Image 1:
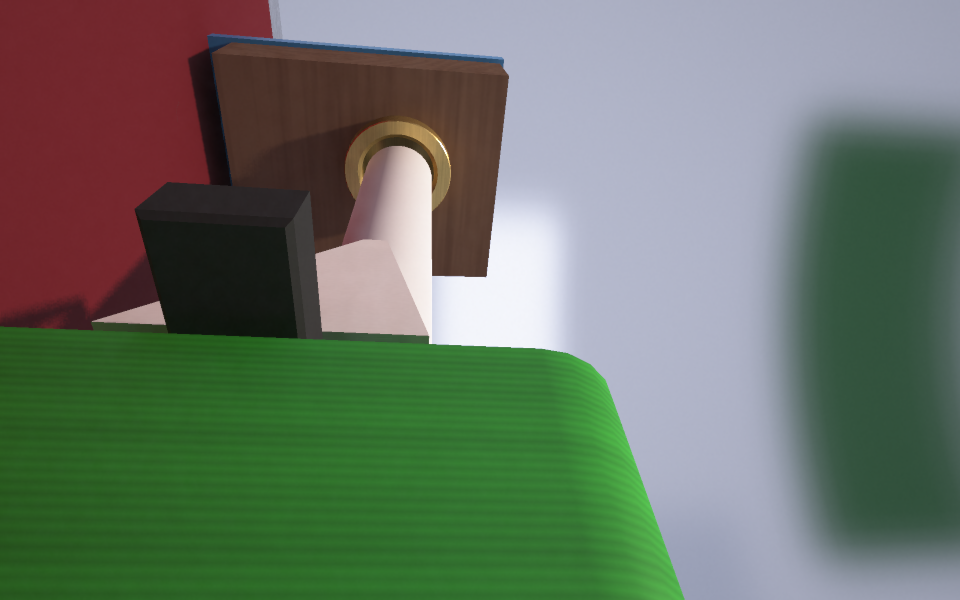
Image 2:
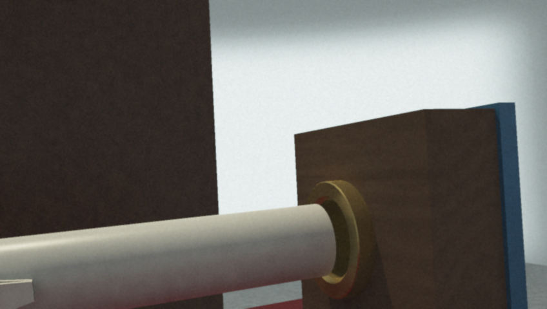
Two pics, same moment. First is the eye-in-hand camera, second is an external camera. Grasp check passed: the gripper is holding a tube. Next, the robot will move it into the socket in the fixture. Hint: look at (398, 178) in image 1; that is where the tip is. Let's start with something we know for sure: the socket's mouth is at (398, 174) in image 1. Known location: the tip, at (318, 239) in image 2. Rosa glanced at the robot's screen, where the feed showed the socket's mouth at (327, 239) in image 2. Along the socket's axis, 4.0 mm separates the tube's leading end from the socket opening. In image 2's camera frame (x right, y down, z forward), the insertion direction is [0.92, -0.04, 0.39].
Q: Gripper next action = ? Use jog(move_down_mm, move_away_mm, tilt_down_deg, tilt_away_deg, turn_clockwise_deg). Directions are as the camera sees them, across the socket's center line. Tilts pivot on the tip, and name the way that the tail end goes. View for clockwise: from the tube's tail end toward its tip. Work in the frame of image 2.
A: jog(0.2, 0.5, -2, -1, 0)

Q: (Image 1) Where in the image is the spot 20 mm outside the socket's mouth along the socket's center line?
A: (397, 192)

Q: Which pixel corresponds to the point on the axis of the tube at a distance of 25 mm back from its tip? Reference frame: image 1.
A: (395, 200)

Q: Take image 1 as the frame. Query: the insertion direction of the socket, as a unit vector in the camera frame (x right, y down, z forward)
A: [-0.10, -0.54, 0.83]

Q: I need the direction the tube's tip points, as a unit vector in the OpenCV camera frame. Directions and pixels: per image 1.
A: [-0.08, -0.52, 0.85]

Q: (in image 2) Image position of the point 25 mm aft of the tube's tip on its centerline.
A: (256, 248)

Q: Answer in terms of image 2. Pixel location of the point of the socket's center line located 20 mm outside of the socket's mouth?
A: (279, 244)

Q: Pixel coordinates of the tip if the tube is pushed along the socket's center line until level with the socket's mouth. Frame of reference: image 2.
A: (328, 238)

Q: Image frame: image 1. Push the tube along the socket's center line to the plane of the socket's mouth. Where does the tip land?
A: (398, 175)

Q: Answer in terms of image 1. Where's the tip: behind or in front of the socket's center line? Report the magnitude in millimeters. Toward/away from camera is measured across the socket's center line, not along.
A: 0.5 mm behind

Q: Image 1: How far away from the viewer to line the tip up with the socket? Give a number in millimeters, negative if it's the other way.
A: -0.5

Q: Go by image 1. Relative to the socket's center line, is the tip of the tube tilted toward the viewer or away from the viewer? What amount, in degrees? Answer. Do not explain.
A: 1° away
